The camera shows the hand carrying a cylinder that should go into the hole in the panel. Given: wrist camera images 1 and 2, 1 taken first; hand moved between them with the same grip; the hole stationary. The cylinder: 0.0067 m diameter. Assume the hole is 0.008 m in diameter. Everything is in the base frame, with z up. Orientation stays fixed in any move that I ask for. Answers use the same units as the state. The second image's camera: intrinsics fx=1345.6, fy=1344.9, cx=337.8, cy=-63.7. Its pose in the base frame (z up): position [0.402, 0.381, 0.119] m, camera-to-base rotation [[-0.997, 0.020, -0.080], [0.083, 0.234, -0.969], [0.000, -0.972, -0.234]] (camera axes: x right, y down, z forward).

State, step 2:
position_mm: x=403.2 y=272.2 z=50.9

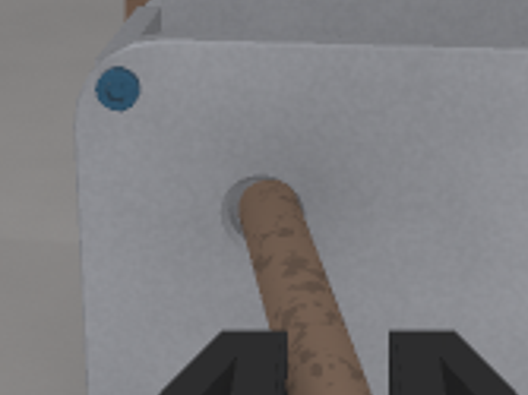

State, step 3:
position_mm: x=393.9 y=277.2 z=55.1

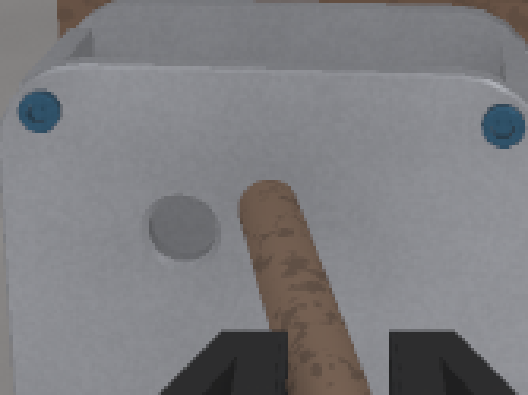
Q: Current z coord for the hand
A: 55.1
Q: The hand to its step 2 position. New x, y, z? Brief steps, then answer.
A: Now at x=393.9 y=277.2 z=55.1
Move by x=9.3 y=-5.0 z=-4.2
x: 393.9 + 9.3 = 403.2
y: 277.2 - 5.0 = 272.2
z: 55.1 - 4.2 = 50.9
=> x=403.2 y=272.2 z=50.9
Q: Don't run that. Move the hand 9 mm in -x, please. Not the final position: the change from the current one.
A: x=-9.0 y=0.0 z=0.0
